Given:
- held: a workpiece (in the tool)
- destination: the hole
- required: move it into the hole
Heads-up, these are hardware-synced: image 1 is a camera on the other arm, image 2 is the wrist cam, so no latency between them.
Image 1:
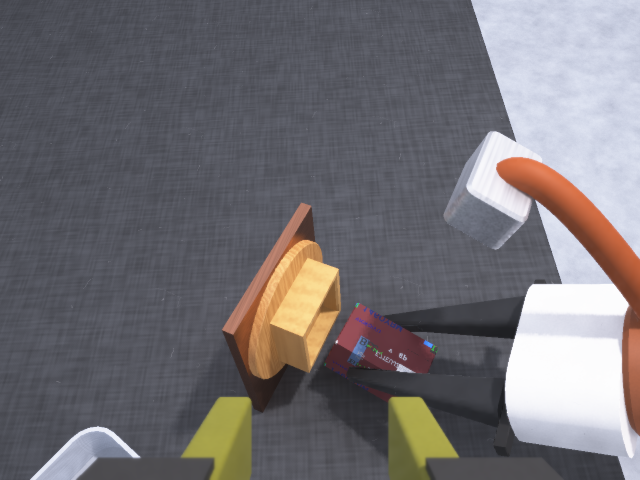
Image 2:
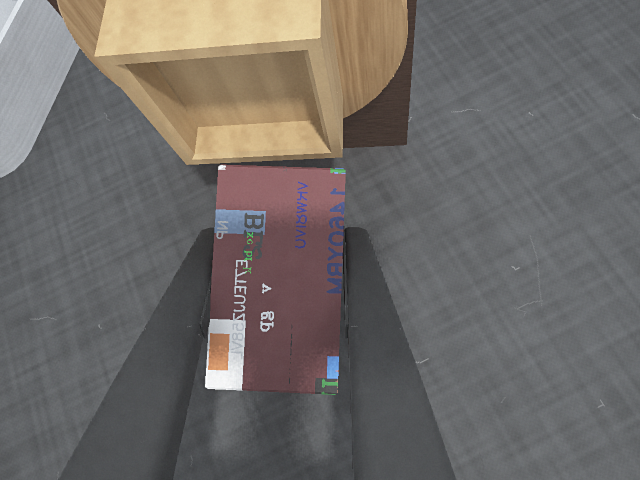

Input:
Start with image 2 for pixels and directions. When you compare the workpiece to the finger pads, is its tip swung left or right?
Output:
Right
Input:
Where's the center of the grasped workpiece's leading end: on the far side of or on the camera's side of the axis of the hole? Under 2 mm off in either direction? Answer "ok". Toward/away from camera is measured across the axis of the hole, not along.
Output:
Far side
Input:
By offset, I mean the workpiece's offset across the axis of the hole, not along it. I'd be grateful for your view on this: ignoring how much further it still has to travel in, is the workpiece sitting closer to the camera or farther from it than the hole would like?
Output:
farther
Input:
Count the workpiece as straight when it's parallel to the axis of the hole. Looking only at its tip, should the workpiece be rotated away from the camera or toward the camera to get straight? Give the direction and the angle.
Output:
Away from the camera, 14°
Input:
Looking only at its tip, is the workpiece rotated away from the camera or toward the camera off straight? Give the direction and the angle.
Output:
Toward the camera, 14°
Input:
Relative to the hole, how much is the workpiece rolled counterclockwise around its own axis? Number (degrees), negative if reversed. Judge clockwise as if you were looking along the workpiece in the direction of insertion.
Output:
-7
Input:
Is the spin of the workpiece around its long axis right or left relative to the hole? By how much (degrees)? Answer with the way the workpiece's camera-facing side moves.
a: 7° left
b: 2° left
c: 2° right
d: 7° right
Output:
d
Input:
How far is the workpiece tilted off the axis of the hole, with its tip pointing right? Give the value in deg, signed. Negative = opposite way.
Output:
-1
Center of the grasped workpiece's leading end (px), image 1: x=340, y=333
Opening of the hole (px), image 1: x=323, y=322
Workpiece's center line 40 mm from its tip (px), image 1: x=397, y=366
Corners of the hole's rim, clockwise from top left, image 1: x=336, y=278, x=338, y=311, x=311, y=364, x=306, y=333
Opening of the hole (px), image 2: x=238, y=115
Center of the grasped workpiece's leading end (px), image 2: x=288, y=179
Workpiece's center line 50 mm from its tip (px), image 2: x=279, y=357
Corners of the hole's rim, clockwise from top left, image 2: x=123, y=68, x=303, y=54, x=326, y=150, x=194, y=157
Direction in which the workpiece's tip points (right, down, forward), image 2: [0.04, -1.00, 0.09]
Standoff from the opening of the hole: 6 mm
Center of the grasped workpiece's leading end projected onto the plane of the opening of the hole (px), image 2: x=289, y=160
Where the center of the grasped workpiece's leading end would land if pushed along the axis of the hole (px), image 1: x=331, y=330
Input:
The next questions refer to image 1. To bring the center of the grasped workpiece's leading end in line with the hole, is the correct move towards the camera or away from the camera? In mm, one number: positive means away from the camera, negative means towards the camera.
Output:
-25
